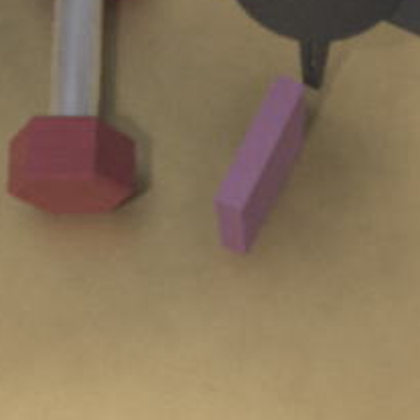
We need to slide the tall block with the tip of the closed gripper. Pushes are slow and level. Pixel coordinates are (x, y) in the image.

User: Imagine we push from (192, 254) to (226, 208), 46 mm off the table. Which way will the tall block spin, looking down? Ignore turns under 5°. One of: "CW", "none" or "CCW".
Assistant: none
